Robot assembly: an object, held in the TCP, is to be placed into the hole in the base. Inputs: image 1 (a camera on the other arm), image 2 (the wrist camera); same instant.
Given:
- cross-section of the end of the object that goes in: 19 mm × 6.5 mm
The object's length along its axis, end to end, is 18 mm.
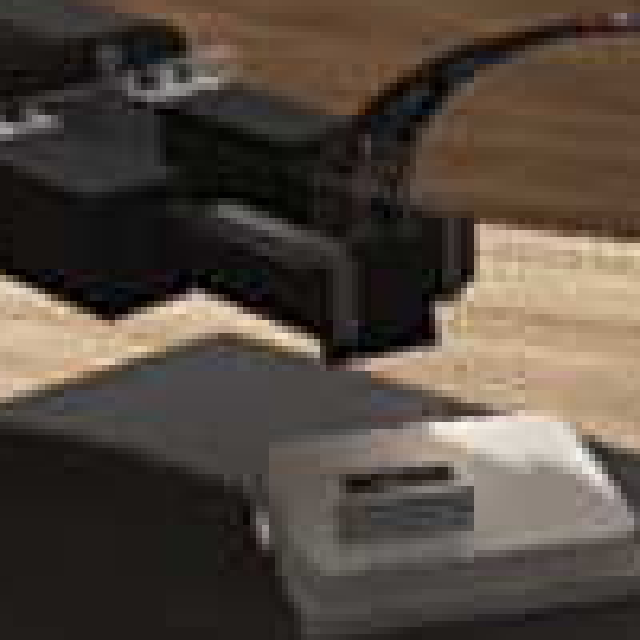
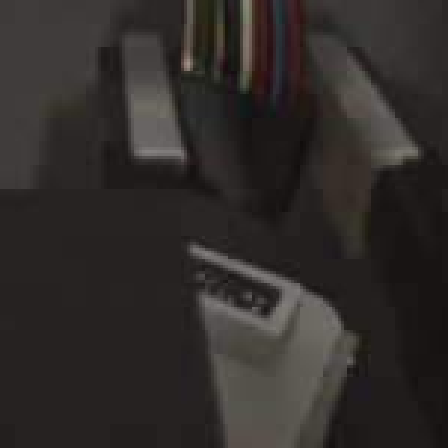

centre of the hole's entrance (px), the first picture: [397, 479]
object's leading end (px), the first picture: [381, 350]
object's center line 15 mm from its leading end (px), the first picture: [366, 259]
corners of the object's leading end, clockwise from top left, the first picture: [320, 355], [432, 334], [441, 346], [328, 368]
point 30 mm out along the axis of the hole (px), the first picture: [391, 308]
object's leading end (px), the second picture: [221, 187]
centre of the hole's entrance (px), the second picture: [216, 280]
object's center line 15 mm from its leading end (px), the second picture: [236, 102]
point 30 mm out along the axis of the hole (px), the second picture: [231, 117]
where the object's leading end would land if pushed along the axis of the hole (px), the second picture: [210, 301]
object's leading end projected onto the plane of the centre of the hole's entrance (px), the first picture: [386, 468]

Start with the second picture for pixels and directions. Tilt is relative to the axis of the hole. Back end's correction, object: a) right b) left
b

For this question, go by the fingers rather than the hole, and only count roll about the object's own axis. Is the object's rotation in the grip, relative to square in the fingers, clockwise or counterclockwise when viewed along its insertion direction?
Clockwise

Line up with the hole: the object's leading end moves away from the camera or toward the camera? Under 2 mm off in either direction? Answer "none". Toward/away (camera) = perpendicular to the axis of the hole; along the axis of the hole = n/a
away

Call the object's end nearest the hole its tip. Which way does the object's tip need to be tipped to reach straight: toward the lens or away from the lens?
Toward the lens, by 6°.

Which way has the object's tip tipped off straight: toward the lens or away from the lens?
Away from the lens, by 6°.

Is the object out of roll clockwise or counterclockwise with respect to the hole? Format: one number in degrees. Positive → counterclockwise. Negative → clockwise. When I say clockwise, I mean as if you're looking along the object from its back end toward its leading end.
-1

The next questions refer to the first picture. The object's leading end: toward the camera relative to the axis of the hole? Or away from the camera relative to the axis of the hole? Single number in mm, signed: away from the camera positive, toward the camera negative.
4

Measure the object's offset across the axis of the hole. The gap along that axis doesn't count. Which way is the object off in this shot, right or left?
It's off to the left.

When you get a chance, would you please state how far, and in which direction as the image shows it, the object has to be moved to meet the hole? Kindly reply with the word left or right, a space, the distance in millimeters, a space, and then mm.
right 2 mm
